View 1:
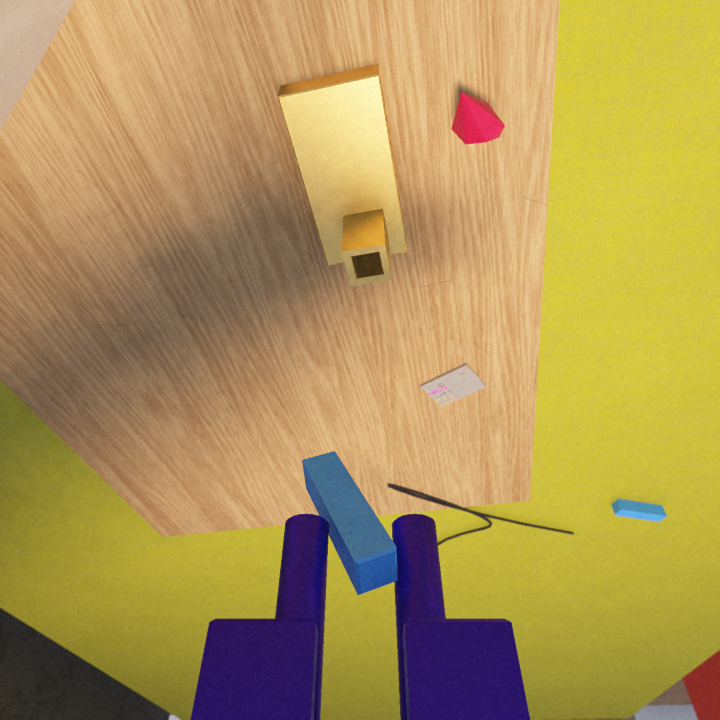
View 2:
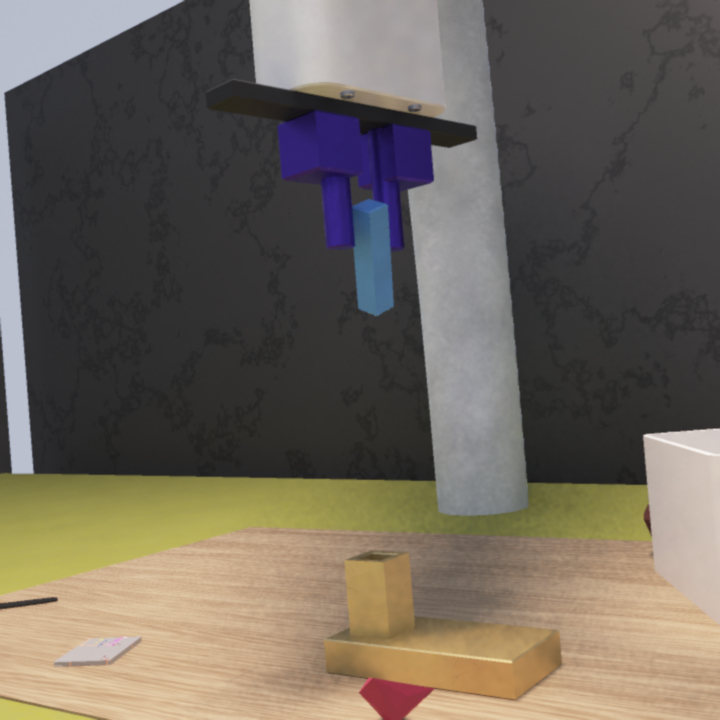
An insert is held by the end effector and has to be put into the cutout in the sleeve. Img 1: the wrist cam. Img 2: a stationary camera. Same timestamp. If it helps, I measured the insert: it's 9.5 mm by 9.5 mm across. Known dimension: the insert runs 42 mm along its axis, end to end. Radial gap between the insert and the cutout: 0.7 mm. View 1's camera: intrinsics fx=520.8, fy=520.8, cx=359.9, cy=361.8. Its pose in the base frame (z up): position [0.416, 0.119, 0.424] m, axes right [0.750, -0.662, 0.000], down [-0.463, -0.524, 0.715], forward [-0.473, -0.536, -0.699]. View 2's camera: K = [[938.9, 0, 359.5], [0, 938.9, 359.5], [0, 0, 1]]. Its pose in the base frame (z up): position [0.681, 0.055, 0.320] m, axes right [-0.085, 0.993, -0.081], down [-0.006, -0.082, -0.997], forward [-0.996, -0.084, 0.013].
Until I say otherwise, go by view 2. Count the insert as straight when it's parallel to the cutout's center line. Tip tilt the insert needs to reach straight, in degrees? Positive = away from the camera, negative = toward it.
-31.4°

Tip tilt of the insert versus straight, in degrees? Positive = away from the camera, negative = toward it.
+31.4°

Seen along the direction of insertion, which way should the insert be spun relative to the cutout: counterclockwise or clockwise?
It should be spun counterclockwise.

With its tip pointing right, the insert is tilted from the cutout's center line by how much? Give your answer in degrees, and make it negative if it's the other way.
-0.4

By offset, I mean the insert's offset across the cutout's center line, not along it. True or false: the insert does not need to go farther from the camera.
True

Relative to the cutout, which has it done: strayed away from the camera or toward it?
away
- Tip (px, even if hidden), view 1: (319, 468)
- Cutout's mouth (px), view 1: (367, 266)
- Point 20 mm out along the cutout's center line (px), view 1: (367, 297)
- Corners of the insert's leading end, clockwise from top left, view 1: (303, 460), (332, 452), (335, 476), (307, 484)
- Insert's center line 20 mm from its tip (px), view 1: (343, 510)
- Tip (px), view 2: (376, 308)
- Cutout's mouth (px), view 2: (376, 556)
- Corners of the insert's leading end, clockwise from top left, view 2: (360, 310), (375, 301), (391, 307), (376, 316)
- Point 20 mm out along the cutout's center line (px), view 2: (372, 501)
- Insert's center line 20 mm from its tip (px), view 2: (372, 261)
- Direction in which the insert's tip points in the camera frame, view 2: [0.07, 0.86, 0.51]
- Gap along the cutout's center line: 91.3 mm
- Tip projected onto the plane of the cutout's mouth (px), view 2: (395, 548)
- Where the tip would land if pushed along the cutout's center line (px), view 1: (332, 274)

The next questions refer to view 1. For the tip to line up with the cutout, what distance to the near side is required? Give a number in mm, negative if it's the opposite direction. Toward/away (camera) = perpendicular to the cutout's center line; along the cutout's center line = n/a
4.6

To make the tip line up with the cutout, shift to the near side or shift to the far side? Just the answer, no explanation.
Near side
